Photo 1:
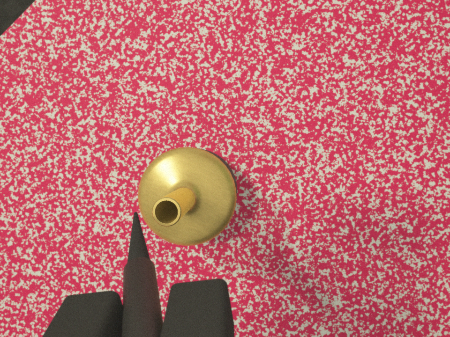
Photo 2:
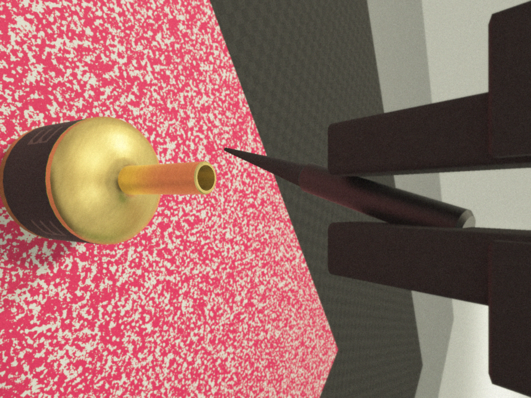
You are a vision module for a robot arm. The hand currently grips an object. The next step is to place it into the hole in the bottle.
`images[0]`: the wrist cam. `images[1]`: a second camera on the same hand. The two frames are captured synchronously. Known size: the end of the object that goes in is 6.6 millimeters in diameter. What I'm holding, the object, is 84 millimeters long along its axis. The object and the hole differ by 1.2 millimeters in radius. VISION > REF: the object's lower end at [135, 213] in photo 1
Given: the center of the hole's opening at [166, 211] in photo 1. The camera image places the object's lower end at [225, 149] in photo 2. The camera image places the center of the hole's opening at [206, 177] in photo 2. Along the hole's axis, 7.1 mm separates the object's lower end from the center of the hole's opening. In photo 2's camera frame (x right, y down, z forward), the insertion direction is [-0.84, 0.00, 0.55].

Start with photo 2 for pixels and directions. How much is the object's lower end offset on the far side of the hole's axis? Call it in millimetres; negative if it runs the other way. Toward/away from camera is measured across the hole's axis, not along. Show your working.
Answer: Photo 2: tip at [225, 149], hole at [206, 177]
Photo 1: tip at [135, 213], hole at [166, 211]
Let g be the gap along the axis, d the offset away from photo 2's camera, and s the offset downward in photo 2
s ≈ -9.5 mm
In photo 2 it looks 6.9 mm out along the axis: 0.75 g + 0.66 d + 0.03 s = 6.9
In photo 1 it looks -6.3 mm across the axis (down is positive): -0.92 d + 0.39 s = -6.3
Solving: g = 7.1 mm, d = 2.8 mm
=> 2.8
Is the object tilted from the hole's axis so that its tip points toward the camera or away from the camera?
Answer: Away
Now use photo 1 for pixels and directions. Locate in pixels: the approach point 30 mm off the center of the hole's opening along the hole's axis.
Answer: [145, 227]
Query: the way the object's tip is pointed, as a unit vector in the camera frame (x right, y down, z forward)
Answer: [-0.26, -0.25, 0.93]
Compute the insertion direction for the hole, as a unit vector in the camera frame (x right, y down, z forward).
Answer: [0.04, -0.03, 1.00]
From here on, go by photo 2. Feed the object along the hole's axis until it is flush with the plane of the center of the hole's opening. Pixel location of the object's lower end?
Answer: [209, 150]
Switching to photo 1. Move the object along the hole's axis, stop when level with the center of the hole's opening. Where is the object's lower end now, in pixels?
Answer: [141, 210]
